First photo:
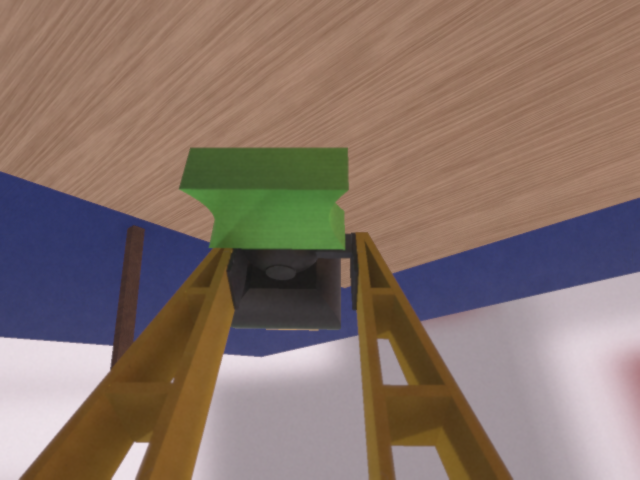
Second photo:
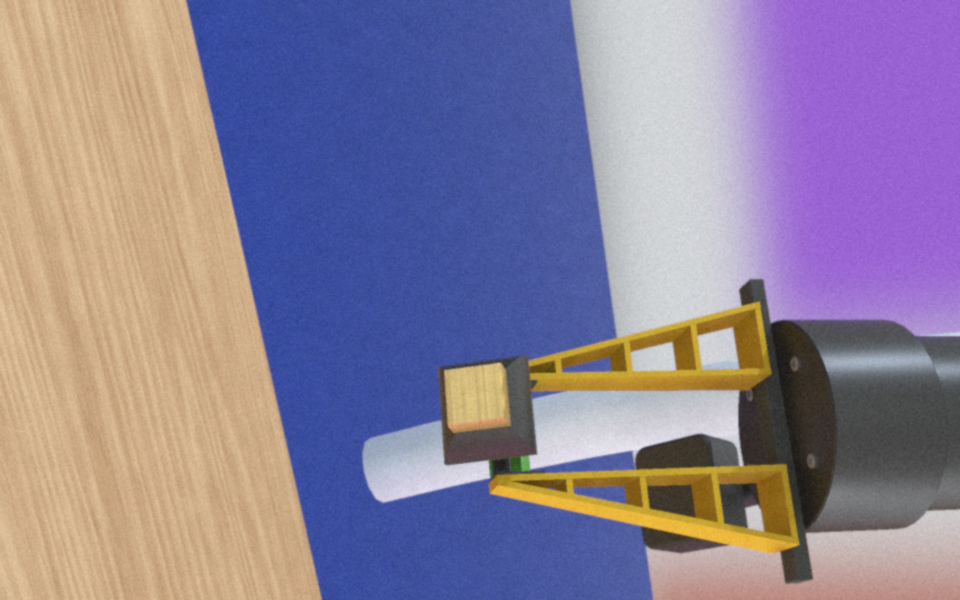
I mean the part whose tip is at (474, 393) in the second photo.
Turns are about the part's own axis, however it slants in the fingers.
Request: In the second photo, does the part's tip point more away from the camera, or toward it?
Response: toward
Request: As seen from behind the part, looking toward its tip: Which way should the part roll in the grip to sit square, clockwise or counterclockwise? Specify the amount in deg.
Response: 1° counterclockwise
